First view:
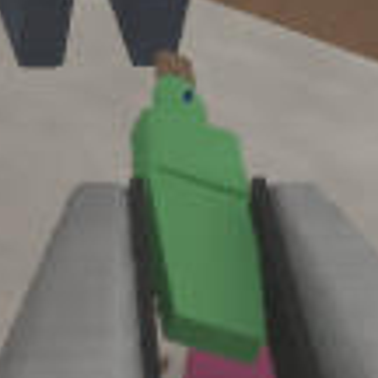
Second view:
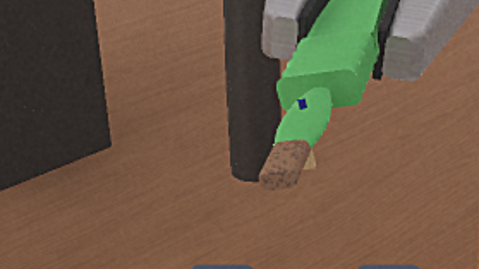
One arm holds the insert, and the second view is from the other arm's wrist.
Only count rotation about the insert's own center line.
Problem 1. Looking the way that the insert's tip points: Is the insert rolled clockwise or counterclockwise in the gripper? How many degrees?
Clockwise, 19.6°
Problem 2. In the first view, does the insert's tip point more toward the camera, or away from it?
Away
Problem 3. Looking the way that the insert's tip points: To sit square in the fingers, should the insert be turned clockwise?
No
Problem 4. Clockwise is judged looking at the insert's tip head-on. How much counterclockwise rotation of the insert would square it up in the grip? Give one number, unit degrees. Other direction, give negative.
-19.6
